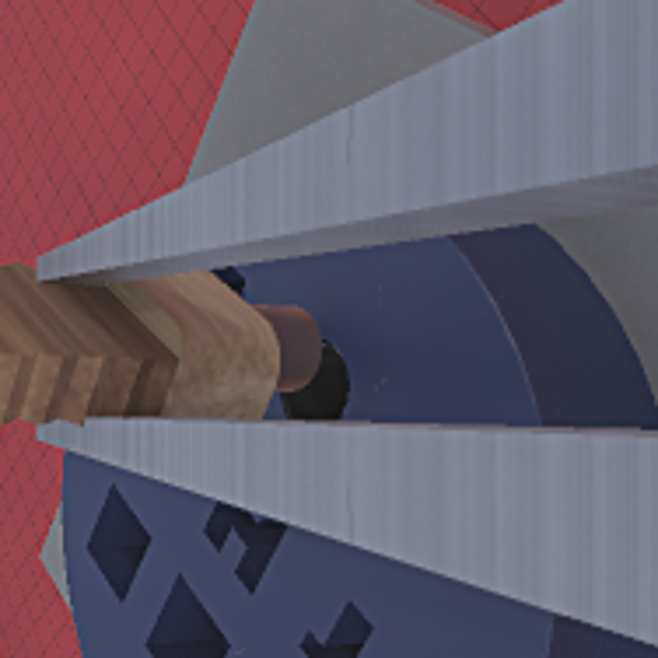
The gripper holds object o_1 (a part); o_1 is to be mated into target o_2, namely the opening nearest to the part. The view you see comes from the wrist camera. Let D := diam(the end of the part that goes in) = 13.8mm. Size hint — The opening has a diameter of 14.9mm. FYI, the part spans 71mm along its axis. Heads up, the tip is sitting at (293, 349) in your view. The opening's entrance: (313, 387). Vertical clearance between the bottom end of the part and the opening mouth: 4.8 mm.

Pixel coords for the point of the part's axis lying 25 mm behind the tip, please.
(165, 344)
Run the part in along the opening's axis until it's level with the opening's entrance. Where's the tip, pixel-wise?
(317, 350)
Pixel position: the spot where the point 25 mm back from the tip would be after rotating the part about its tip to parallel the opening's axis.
(166, 342)
